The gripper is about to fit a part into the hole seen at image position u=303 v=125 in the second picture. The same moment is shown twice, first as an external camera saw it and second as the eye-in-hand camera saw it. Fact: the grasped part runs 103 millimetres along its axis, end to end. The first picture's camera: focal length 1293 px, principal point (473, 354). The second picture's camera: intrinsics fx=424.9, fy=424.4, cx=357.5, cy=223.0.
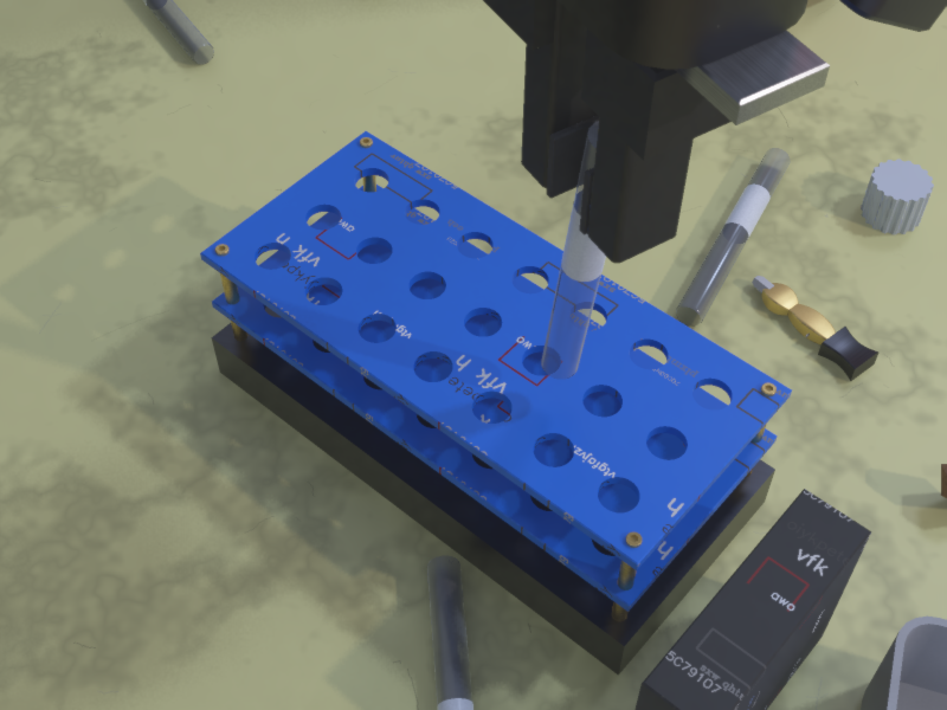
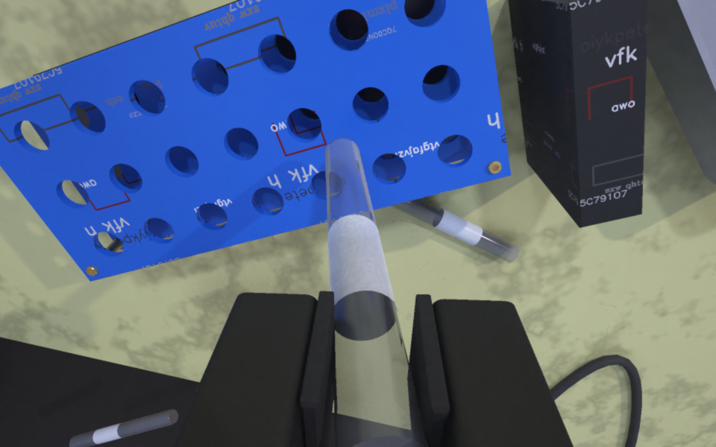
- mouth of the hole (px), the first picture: (541, 360)
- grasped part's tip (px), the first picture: (559, 365)
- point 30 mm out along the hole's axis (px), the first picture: (545, 299)
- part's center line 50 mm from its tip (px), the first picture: (581, 267)
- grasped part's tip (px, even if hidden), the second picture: (342, 153)
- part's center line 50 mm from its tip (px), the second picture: (353, 234)
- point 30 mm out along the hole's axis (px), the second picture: (288, 156)
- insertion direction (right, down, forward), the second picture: [0.04, -0.51, 0.86]
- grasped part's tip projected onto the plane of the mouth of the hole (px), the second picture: (345, 137)
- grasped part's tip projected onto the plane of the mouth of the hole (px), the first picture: (556, 397)
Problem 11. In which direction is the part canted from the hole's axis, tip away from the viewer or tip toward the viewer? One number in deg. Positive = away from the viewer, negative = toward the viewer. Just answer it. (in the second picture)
2
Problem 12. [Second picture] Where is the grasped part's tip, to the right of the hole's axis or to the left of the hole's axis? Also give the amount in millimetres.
right, 15.3 mm
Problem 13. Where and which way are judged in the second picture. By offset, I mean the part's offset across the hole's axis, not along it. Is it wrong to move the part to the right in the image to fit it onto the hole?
Yes
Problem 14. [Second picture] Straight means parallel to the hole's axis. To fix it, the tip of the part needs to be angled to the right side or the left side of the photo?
It needs to be angled to the right side.
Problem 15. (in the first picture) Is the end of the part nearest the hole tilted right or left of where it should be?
left
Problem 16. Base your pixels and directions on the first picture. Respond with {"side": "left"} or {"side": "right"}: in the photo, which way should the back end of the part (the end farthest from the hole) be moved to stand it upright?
{"side": "left"}
